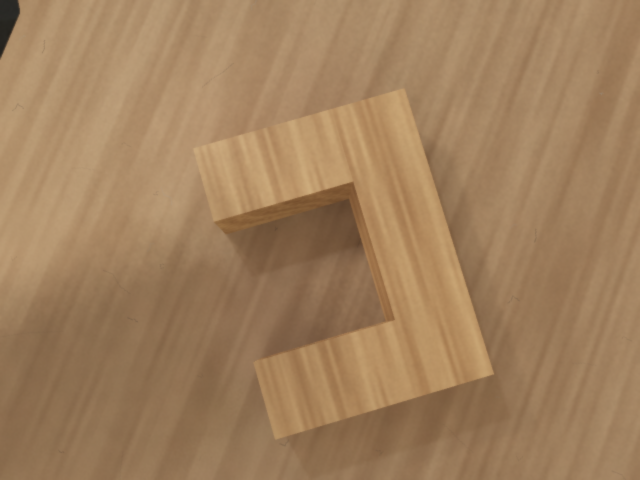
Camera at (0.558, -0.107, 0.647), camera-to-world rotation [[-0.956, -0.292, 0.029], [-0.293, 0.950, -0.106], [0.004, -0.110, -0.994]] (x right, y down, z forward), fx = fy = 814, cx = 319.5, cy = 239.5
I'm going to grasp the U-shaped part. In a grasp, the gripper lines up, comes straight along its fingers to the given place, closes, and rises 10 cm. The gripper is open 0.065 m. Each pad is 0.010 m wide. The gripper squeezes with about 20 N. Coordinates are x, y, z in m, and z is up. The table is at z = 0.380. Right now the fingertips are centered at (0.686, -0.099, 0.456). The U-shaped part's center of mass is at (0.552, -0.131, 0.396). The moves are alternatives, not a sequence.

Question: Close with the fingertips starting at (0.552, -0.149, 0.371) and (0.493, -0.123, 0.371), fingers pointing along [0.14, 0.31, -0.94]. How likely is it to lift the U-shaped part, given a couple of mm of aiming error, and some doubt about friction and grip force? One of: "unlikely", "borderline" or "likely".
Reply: unlikely

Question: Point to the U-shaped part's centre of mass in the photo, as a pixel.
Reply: (355, 259)

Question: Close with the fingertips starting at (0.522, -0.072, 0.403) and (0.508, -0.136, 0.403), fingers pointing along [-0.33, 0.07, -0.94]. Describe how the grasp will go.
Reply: It slips out as the fingers close.

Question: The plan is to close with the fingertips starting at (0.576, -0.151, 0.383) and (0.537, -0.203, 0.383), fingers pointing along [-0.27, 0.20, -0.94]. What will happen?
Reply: A finger hits the U-shaped part on the way in.

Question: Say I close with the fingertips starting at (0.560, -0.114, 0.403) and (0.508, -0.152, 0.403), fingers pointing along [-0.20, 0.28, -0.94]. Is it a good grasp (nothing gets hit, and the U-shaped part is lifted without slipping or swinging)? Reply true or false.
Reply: true

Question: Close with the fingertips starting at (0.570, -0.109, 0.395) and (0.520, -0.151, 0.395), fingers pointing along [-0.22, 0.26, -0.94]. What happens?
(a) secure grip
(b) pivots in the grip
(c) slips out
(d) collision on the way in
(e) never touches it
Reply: a

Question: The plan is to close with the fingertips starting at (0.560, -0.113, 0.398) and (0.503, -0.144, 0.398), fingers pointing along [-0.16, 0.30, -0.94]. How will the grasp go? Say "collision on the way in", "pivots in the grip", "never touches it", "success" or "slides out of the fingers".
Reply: success

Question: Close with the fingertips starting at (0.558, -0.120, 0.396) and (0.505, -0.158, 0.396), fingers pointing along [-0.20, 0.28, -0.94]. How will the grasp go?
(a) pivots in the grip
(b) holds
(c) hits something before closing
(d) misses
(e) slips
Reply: b

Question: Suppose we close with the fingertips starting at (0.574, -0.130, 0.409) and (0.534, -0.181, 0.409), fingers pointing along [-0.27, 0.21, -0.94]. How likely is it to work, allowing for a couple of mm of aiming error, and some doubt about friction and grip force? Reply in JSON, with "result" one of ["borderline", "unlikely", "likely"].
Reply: {"result": "borderline"}

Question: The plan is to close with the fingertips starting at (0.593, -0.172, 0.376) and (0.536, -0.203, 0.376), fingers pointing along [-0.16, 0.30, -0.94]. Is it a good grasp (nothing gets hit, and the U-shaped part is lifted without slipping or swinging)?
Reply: No
